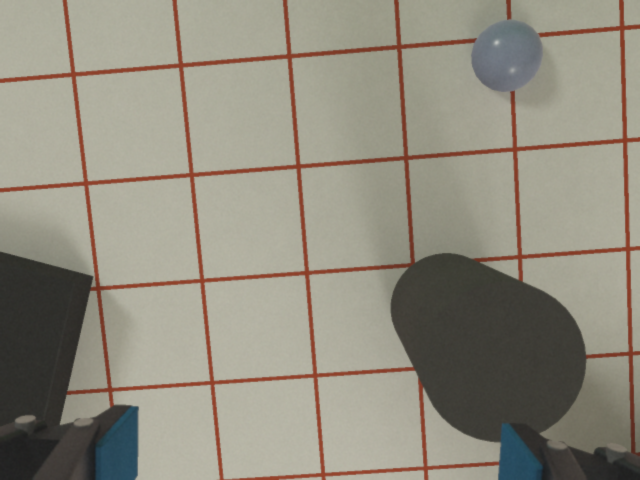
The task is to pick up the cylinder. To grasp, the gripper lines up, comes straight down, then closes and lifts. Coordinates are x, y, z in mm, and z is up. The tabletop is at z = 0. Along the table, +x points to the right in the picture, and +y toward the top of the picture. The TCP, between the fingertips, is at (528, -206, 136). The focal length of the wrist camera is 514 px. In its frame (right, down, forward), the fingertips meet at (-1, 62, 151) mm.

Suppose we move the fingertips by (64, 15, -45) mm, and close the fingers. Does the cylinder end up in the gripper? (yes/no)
yes

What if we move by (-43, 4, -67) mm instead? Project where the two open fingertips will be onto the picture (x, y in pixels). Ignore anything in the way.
(95, 356) and (343, 368)

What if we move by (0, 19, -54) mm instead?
(187, 330) and (455, 342)
